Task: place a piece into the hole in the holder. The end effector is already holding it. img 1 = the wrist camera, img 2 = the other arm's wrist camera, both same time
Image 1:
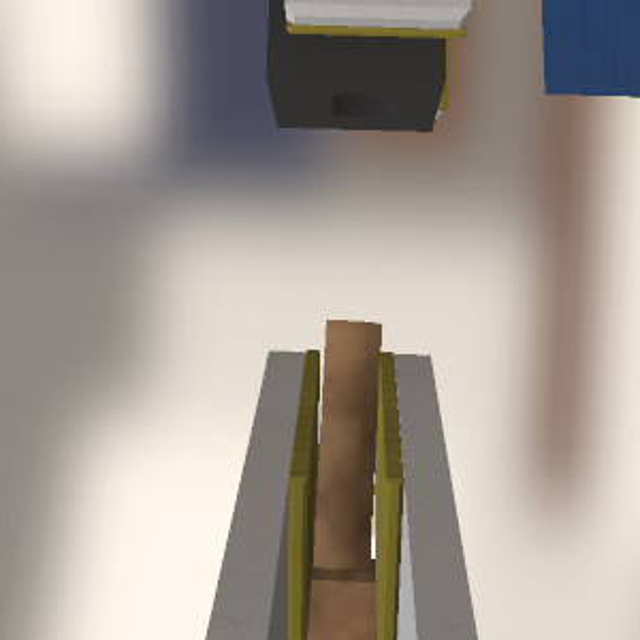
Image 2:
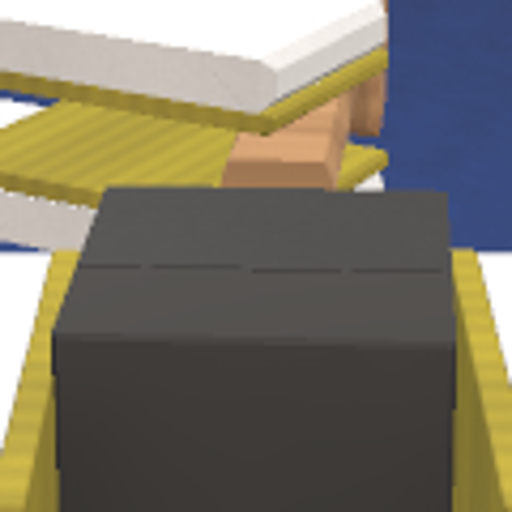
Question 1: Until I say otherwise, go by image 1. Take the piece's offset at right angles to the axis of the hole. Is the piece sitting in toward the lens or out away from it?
in
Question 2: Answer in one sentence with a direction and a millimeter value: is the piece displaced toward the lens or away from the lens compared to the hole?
It is displaced 1.4 mm toward the lens.
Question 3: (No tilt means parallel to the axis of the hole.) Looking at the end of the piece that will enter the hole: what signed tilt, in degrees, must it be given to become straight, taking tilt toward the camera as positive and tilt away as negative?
-3°
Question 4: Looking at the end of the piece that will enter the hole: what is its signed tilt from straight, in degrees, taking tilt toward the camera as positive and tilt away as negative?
3°
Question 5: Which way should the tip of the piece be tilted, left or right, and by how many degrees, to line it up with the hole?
Left, 2 degrees
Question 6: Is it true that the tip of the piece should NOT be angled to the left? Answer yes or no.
no
